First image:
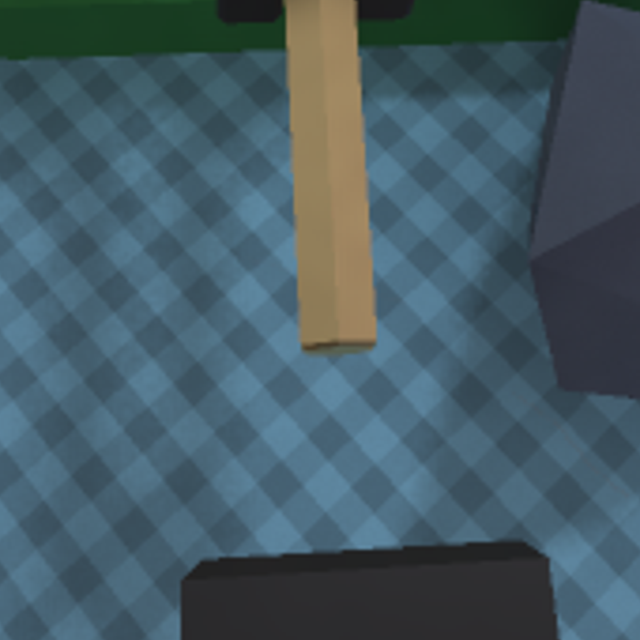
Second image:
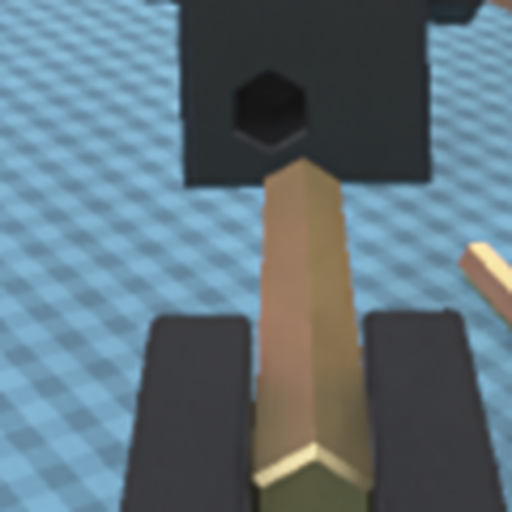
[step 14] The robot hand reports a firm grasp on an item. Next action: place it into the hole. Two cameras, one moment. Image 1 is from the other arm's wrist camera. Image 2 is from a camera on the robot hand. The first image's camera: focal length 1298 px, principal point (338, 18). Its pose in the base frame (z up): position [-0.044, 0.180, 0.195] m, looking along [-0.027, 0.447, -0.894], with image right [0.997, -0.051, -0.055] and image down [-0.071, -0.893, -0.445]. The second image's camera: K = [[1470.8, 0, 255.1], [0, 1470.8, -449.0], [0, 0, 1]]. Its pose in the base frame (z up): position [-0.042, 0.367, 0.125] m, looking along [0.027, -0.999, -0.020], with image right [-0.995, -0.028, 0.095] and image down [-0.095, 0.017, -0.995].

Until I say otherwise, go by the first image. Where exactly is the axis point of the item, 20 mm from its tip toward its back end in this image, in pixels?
(329, 171)
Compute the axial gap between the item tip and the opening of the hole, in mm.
22.9 mm
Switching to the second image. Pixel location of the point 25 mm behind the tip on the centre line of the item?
(305, 301)
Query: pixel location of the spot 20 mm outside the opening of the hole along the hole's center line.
(268, 194)
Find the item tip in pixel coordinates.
(301, 202)
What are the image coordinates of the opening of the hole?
(269, 111)
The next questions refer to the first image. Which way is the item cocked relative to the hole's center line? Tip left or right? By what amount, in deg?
left, 1°
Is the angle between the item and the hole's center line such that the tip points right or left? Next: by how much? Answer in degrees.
left, 1°
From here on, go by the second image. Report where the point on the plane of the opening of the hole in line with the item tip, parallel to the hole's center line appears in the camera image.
(299, 106)
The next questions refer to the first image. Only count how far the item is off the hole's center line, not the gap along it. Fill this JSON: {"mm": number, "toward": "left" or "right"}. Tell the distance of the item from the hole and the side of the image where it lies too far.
{"mm": 3.5, "toward": "left"}
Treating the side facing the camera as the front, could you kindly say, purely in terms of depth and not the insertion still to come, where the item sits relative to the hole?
In front of it
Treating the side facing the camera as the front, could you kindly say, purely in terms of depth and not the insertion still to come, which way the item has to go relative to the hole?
Toward the back
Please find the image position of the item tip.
(338, 351)
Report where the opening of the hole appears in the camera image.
(389, 577)
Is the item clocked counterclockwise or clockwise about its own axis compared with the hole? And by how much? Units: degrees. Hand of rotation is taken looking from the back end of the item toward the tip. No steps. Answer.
clockwise, 4°
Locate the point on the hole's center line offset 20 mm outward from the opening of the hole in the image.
(373, 377)
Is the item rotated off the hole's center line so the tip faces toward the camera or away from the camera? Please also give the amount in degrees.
away, 9°
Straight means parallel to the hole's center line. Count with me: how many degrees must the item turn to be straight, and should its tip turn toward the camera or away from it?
9 degrees, toward the camera.
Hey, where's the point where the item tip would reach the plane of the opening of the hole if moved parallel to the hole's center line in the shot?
(354, 579)
